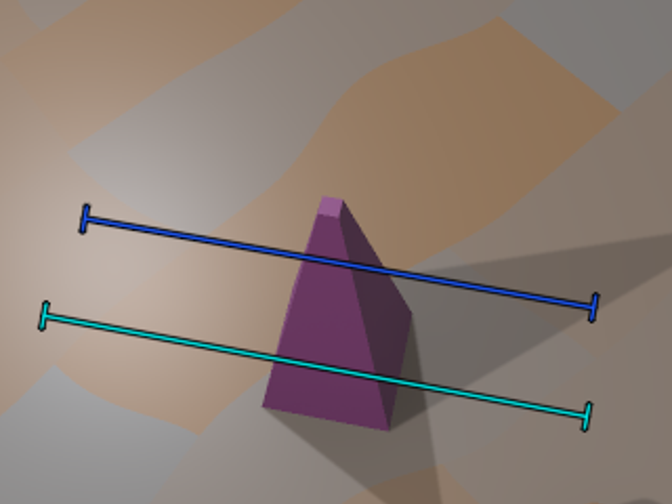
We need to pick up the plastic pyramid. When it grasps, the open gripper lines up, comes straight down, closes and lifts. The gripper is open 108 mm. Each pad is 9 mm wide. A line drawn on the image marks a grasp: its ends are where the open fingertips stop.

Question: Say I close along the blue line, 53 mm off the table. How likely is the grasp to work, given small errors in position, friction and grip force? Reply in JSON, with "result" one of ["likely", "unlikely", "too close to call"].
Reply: {"result": "likely"}
